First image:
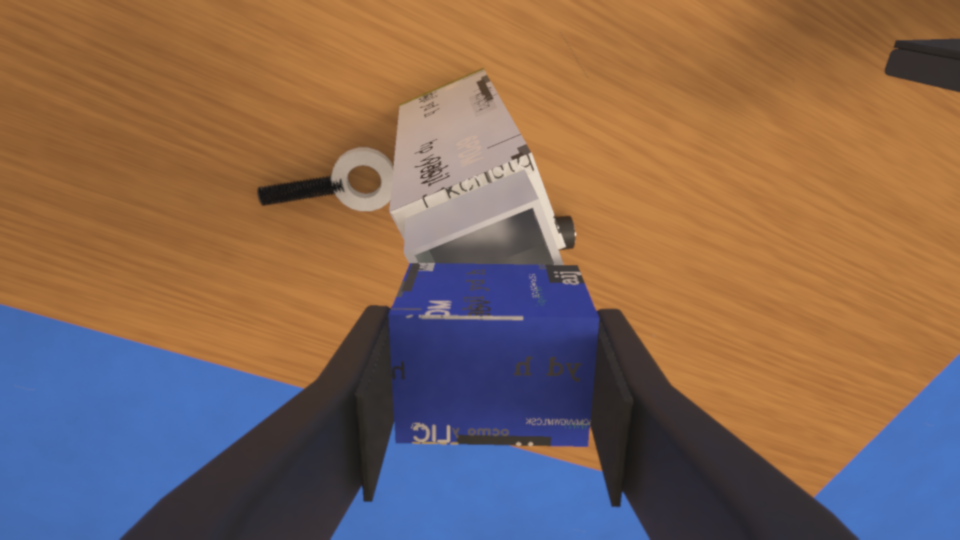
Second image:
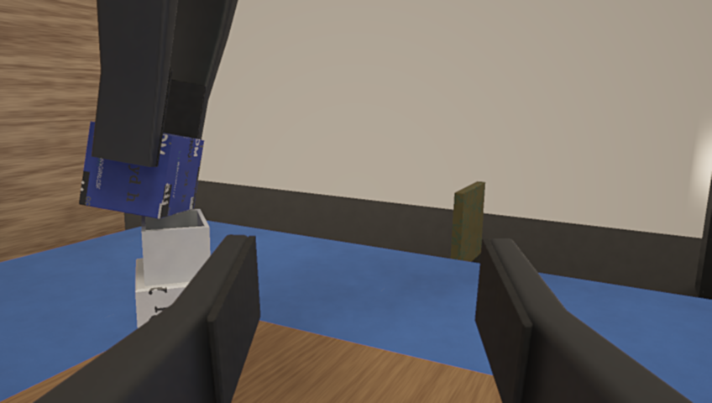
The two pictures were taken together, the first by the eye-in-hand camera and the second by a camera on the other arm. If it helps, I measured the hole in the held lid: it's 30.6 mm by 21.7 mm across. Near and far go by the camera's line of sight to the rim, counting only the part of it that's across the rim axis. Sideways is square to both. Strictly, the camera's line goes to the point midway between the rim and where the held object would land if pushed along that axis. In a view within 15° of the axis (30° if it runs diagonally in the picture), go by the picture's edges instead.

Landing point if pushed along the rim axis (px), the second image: (142, 218)
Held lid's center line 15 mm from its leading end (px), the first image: (492, 354)
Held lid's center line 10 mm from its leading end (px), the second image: (145, 177)
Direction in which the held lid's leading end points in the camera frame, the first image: [0.02, -0.34, 0.94]

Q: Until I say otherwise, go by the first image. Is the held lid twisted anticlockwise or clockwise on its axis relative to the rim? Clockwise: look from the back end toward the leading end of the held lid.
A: Clockwise
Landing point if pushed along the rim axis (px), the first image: (490, 308)
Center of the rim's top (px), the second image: (173, 219)
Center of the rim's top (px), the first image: (488, 266)
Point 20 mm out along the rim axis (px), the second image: (170, 159)
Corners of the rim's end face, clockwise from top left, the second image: (141, 212), (199, 209), (209, 227), (141, 231)
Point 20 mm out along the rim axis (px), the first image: (501, 321)

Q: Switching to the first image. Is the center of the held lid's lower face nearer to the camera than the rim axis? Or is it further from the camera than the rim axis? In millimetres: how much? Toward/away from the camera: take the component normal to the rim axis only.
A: 10 mm further

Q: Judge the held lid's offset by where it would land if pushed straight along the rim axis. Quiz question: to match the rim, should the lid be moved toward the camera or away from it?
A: Toward it
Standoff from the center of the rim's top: 4 mm
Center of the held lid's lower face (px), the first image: (492, 319)

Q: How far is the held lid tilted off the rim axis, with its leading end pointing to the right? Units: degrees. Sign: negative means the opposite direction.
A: 5.0

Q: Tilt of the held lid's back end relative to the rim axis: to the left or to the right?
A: Left
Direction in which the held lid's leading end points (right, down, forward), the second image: [-0.18, 0.98, 0.07]

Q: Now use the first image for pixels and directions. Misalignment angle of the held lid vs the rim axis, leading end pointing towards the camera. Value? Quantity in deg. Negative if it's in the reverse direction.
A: -10.1
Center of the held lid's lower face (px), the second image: (141, 207)
